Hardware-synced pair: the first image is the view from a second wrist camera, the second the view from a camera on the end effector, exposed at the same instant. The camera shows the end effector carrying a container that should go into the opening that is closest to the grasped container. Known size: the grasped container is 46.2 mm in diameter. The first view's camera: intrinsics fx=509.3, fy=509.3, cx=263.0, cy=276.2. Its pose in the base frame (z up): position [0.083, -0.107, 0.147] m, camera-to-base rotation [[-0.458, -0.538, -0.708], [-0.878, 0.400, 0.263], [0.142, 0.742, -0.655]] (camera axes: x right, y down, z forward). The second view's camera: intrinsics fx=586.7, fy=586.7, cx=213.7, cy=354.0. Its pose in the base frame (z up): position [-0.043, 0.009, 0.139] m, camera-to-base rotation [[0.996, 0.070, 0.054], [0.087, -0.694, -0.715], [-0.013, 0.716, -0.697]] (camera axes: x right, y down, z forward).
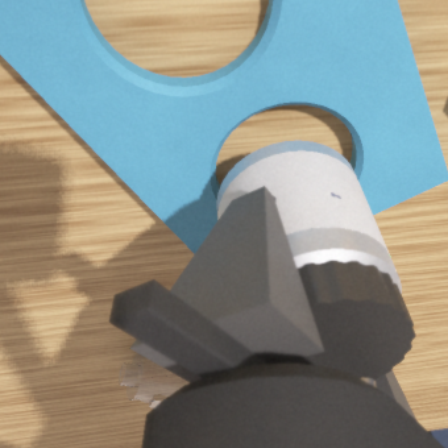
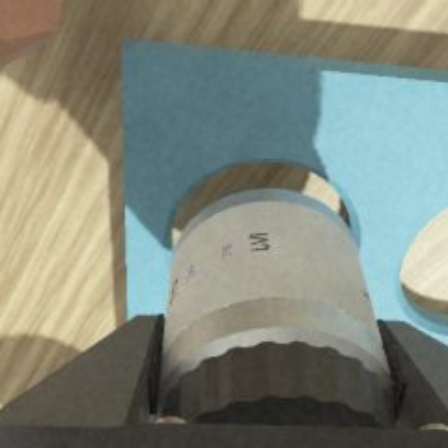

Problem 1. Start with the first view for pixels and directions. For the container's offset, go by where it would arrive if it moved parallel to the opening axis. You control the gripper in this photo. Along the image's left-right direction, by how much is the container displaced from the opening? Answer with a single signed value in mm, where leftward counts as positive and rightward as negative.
+3 mm

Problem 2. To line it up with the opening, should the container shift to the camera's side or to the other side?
the camera's side
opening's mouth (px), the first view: (287, 173)
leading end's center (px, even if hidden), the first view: (286, 197)
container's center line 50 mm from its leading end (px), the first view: (319, 319)
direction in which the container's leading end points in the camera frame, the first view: [-0.14, -0.74, 0.66]
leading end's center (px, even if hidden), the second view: (263, 266)
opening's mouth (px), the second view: (261, 249)
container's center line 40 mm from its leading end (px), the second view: (272, 385)
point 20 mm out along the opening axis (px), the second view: (264, 298)
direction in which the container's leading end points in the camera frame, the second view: [0.01, -0.72, 0.70]
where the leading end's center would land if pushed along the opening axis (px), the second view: (261, 241)
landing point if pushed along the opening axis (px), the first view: (281, 177)
